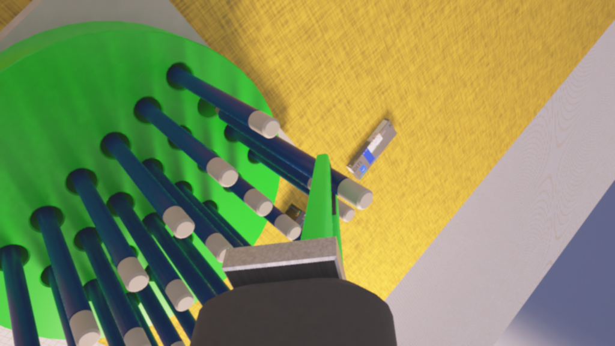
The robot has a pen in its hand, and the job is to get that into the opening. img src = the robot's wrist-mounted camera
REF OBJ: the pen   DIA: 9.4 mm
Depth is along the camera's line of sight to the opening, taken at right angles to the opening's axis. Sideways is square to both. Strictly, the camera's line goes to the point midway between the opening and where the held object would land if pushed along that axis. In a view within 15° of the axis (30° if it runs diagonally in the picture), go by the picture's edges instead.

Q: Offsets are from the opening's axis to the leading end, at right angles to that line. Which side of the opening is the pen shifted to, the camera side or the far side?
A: The camera side, 1.4 mm.
